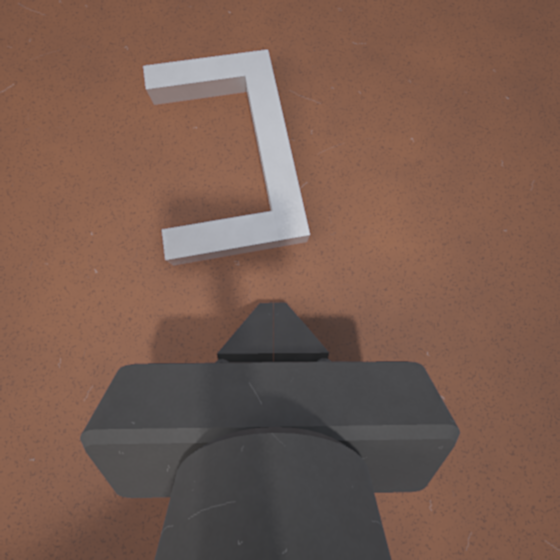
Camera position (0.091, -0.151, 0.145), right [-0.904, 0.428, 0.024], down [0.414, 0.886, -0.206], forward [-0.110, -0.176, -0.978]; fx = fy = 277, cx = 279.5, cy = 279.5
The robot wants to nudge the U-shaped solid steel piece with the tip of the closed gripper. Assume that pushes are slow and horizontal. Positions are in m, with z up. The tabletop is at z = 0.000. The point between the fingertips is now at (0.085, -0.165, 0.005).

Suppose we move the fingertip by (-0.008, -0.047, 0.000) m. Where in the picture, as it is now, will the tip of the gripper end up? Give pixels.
(249, 223)

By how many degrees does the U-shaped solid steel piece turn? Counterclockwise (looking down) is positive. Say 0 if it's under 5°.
0

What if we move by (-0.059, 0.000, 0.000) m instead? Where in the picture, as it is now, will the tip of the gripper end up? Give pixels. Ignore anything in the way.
(373, 259)

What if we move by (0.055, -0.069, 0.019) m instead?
(101, 218)
